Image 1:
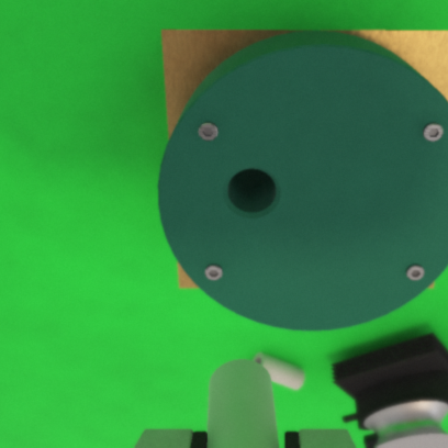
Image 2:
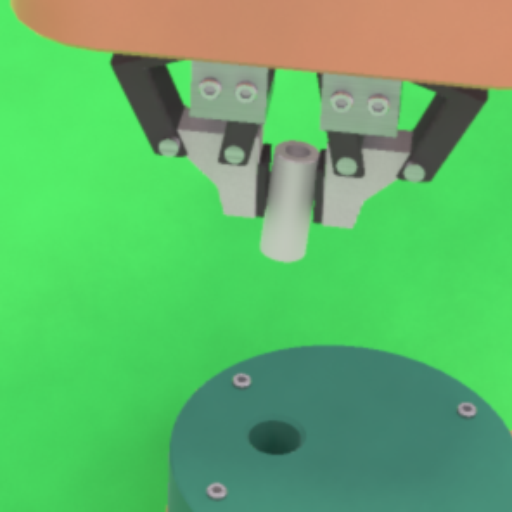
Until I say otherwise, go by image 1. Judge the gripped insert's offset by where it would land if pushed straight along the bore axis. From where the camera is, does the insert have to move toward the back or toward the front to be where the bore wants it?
front
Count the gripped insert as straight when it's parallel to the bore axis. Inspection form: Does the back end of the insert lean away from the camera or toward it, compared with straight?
The back end leans 5° toward the camera.
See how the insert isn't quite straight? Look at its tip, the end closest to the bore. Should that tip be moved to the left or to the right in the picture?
Right
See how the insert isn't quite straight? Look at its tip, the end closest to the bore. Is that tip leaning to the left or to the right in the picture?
Left
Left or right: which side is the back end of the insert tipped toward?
Right
